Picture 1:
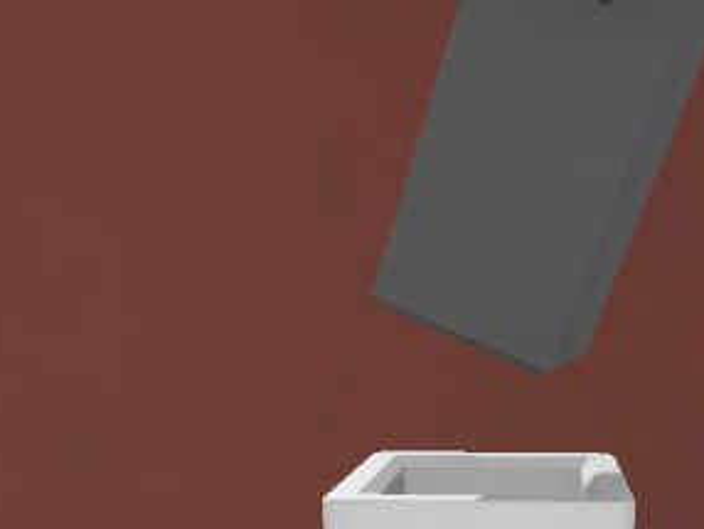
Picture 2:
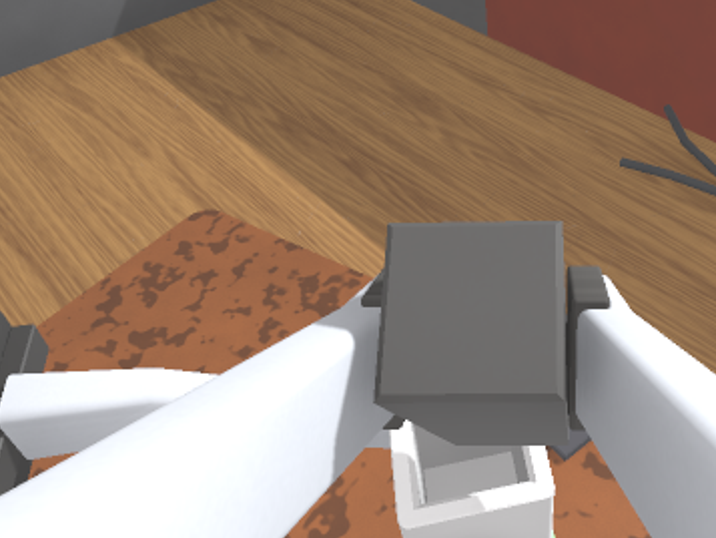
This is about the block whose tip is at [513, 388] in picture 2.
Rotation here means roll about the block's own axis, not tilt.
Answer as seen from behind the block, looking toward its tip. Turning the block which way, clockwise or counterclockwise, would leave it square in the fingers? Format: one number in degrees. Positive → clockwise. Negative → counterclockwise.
+1
